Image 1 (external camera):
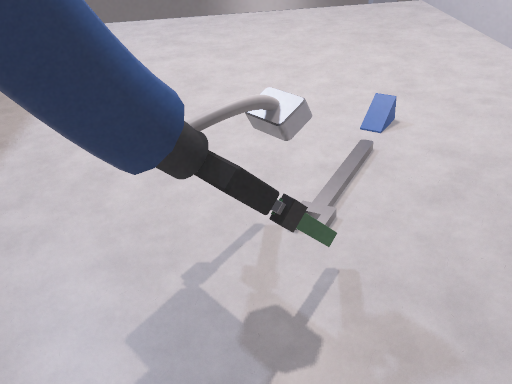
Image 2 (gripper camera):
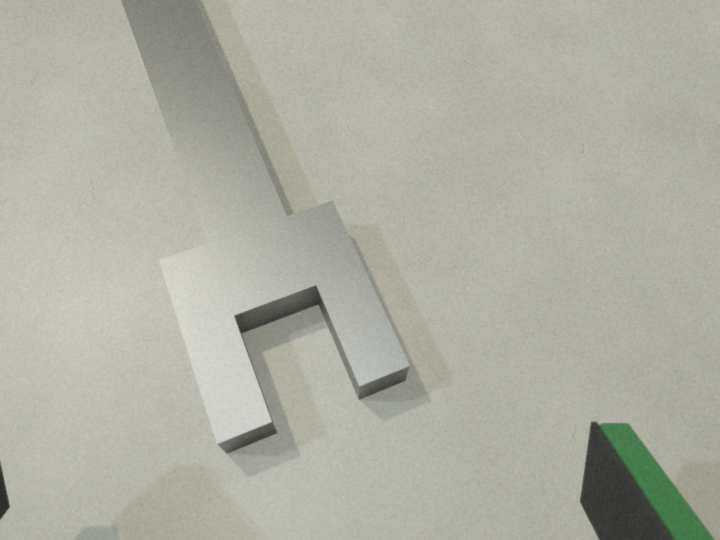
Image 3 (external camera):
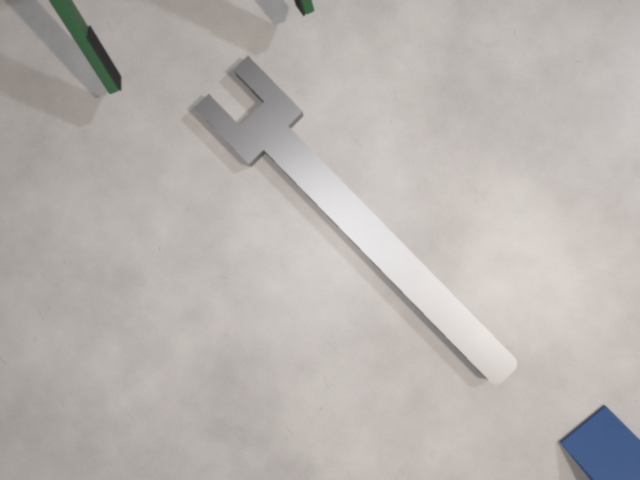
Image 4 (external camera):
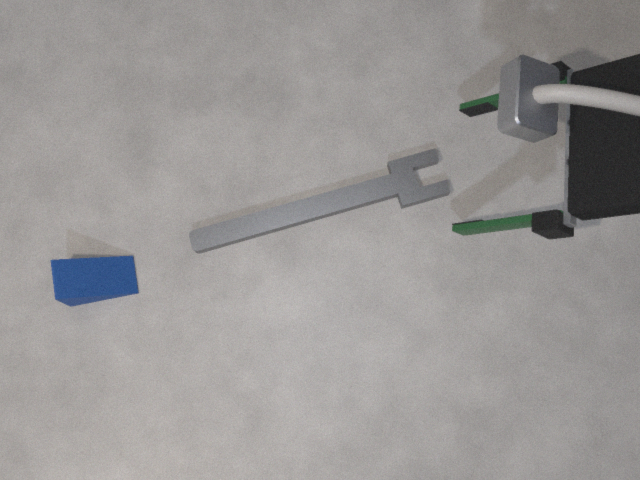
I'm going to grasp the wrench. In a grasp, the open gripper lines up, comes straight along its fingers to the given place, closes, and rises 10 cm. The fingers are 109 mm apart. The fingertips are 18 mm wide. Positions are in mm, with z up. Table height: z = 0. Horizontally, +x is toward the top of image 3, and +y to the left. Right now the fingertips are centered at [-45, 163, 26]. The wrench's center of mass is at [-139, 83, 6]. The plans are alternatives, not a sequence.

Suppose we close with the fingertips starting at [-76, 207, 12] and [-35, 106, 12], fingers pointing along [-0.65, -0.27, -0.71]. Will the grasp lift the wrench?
No.

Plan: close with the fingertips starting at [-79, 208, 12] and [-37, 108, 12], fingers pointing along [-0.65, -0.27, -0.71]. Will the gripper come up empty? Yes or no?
Yes

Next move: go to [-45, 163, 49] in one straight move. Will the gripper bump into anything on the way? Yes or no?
No
